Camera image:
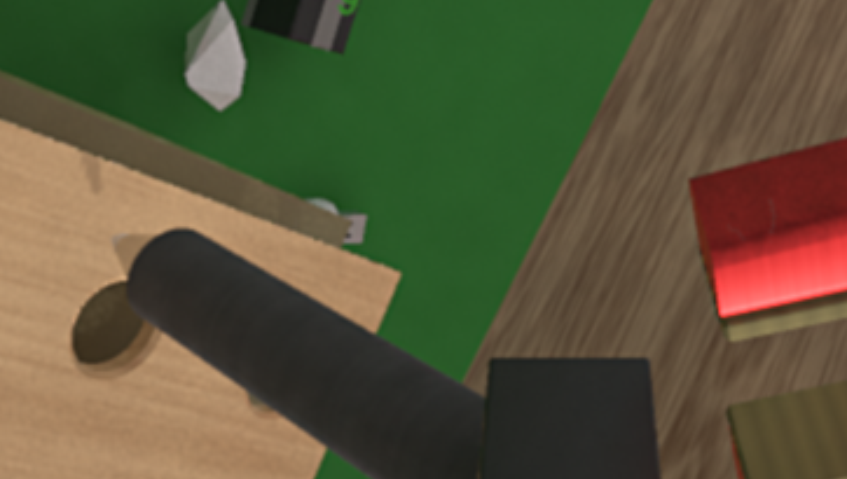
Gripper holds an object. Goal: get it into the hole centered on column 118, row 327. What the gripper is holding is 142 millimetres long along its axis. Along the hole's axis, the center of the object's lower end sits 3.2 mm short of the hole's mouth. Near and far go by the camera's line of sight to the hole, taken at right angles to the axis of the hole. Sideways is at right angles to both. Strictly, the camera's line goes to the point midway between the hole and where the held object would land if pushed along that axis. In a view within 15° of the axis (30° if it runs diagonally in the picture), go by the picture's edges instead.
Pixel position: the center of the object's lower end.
[115, 238]
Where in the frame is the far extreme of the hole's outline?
[150, 346]
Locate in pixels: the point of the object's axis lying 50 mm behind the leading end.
[305, 360]
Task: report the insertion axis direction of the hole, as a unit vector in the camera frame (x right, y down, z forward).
[-0.74, -0.14, 0.66]
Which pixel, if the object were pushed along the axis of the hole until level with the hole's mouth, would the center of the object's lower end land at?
[104, 233]
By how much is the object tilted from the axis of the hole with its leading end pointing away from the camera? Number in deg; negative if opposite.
+1
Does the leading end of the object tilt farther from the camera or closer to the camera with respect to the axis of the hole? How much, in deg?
farther, 1 degree
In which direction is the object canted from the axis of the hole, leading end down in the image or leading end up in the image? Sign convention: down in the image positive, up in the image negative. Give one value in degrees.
-2
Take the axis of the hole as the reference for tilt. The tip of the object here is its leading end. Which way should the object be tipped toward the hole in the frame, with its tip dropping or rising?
dropping
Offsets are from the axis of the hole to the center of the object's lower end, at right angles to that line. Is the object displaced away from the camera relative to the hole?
No
